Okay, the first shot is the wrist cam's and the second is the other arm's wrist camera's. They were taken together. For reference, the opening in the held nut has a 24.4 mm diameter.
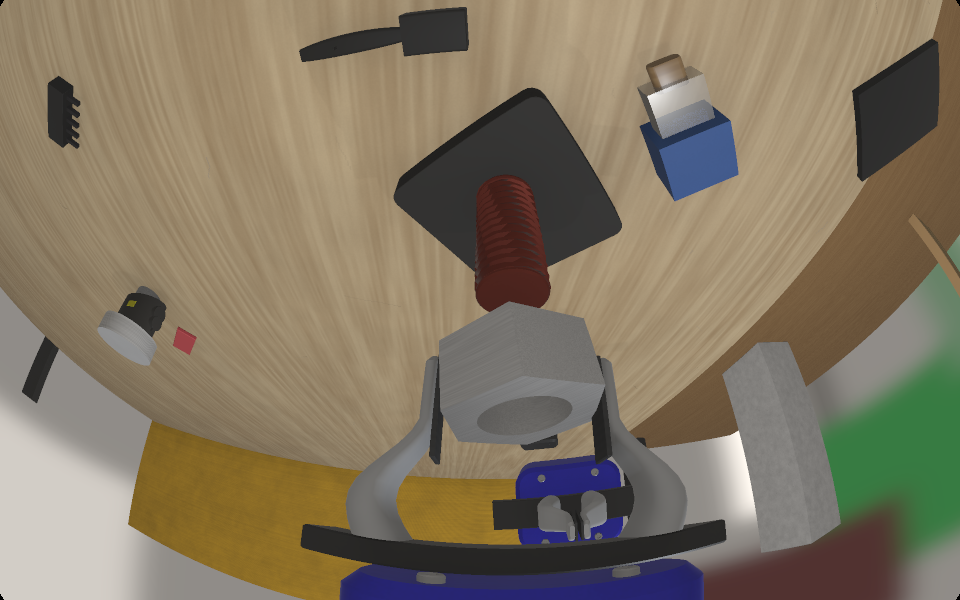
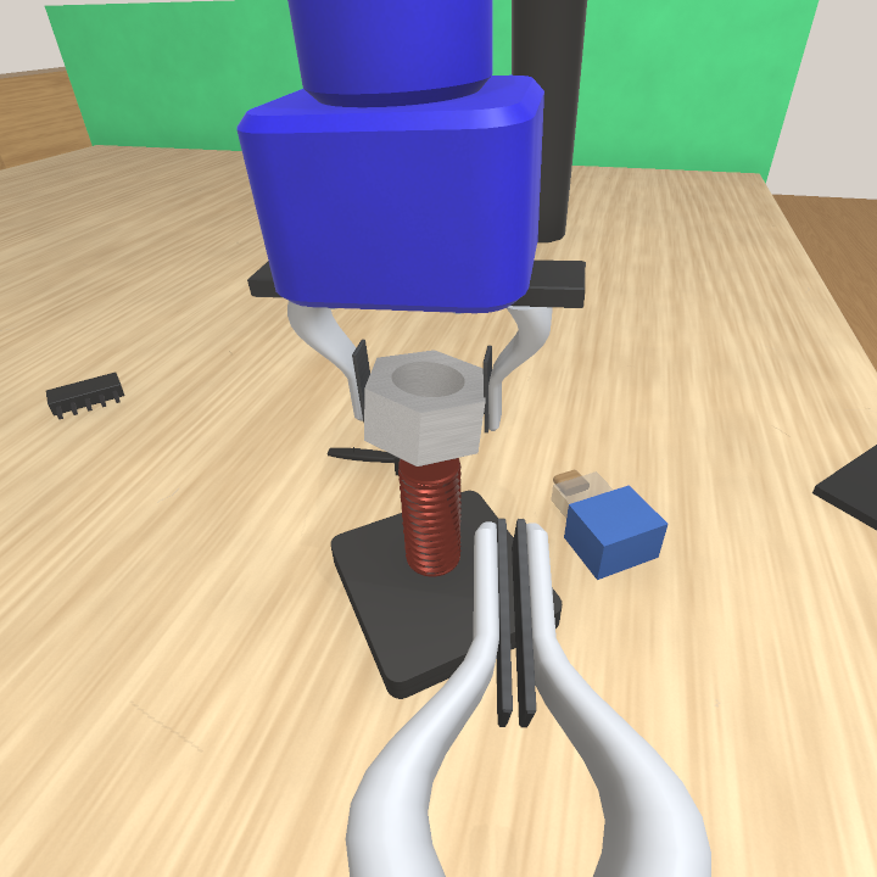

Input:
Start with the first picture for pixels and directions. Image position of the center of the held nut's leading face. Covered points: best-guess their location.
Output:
(514, 352)
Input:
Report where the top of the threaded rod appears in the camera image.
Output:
(513, 296)
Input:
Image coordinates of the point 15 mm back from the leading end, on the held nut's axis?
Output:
(522, 399)
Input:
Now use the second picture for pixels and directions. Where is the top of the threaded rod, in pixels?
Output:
(429, 462)
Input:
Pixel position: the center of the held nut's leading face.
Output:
(424, 429)
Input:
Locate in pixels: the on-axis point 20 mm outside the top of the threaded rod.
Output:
(427, 418)
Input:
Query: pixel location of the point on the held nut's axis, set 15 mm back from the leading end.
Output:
(427, 392)
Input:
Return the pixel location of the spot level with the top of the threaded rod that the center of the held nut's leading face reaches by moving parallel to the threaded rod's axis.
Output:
(426, 468)
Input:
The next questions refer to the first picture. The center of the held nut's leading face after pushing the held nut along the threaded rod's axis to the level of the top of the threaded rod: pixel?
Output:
(511, 303)
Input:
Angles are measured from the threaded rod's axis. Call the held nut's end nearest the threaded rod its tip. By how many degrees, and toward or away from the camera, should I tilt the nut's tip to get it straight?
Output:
4 degrees, toward the camera.
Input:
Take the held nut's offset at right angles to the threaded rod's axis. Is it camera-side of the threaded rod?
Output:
No.
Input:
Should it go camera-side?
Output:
Yes.
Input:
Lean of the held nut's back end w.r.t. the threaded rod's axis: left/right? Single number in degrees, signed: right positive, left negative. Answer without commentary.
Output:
5
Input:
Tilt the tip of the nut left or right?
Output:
Right
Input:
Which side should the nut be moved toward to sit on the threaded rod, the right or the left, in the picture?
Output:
right
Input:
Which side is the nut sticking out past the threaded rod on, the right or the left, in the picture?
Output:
left
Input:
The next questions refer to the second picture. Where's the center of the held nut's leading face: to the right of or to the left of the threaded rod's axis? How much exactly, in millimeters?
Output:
1.2 mm left
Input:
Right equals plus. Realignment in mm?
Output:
1.2 mm
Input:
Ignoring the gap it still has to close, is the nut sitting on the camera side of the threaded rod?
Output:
Yes
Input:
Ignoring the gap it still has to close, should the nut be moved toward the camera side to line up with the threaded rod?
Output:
No
